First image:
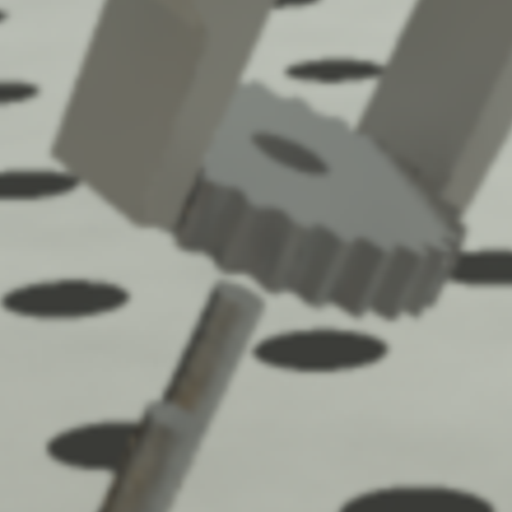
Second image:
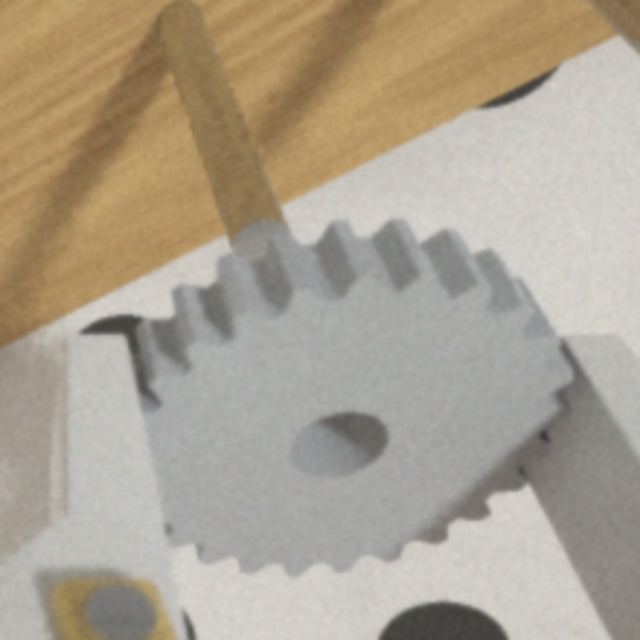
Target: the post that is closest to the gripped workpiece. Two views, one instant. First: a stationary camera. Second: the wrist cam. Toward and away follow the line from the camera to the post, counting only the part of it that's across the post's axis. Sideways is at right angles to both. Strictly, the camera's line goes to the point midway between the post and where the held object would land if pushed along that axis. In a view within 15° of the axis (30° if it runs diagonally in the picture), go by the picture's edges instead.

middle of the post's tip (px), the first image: (175, 418)
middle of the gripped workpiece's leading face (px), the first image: (260, 218)
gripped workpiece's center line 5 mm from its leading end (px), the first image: (281, 173)
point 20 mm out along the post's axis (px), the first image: (256, 243)
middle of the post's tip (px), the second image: (261, 243)
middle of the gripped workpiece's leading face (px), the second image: (317, 386)
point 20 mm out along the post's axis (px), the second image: (310, 374)
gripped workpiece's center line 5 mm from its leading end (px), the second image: (332, 426)
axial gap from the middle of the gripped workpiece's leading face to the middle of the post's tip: 22.4 mm
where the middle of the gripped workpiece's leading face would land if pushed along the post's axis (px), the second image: (261, 238)
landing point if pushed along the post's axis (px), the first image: (169, 414)
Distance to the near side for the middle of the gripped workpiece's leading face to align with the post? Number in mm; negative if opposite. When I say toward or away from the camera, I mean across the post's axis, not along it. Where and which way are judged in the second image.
-0.7
